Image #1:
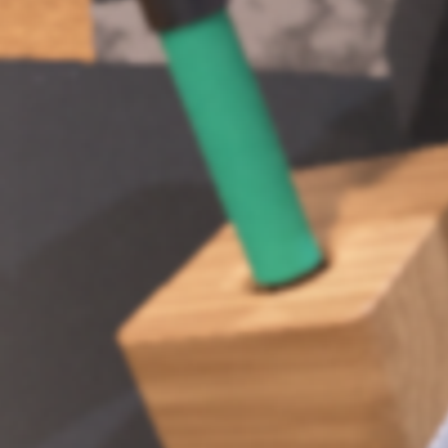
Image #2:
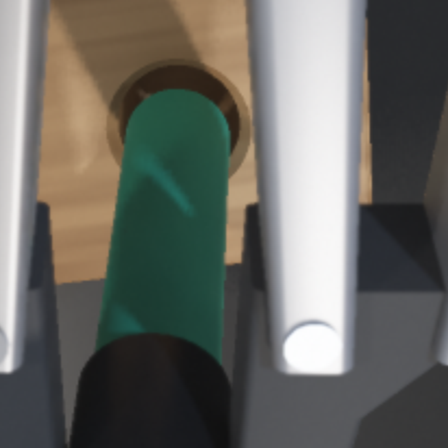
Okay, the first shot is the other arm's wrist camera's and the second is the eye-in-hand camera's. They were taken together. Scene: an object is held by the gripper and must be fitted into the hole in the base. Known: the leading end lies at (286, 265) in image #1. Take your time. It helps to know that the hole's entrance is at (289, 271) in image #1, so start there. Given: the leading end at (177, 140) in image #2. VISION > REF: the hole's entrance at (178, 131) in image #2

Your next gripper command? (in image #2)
It's lined up and straight, so slide it straight in.

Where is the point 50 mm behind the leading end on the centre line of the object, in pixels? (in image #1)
(197, 34)

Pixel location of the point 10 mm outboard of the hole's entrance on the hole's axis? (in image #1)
(273, 227)

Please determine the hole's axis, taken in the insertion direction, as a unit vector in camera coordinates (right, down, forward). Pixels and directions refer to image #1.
[0.38, 0.89, 0.26]

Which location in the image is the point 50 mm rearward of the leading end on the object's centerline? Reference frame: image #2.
(156, 372)

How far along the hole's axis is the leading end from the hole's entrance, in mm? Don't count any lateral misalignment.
1.6 mm

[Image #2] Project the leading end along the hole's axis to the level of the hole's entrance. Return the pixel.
(178, 134)

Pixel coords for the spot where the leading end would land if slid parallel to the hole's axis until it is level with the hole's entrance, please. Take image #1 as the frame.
(288, 272)
